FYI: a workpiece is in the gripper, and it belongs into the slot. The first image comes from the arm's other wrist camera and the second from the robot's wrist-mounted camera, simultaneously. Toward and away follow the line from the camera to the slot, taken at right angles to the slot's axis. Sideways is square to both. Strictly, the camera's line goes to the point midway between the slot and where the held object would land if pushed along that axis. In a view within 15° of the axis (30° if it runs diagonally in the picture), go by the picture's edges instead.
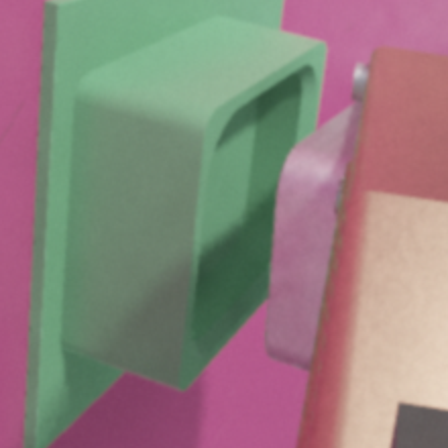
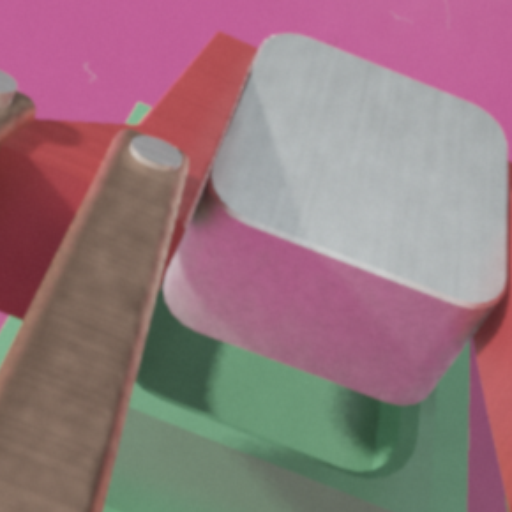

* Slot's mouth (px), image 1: (259, 203)
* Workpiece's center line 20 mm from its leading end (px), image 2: (372, 157)
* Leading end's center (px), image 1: (319, 222)
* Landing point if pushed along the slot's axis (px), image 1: (258, 204)
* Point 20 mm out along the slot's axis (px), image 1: (369, 236)

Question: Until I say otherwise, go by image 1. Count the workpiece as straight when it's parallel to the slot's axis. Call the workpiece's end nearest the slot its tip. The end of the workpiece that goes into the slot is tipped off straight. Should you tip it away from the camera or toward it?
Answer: toward

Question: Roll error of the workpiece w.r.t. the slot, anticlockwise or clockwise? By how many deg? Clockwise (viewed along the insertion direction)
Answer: 0°

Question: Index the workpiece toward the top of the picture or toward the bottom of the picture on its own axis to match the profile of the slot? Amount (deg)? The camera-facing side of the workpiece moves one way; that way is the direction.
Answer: 0°
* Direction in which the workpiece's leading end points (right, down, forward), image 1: [-0.93, -0.20, 0.32]
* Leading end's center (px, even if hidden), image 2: (319, 256)
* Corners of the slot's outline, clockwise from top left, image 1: (217, 133), (316, 66), (290, 257), (193, 361)
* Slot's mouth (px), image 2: (289, 304)
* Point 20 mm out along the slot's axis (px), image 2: (344, 213)
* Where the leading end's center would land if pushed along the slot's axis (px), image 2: (289, 305)

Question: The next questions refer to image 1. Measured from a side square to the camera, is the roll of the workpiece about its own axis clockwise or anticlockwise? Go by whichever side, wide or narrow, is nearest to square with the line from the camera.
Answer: Anticlockwise
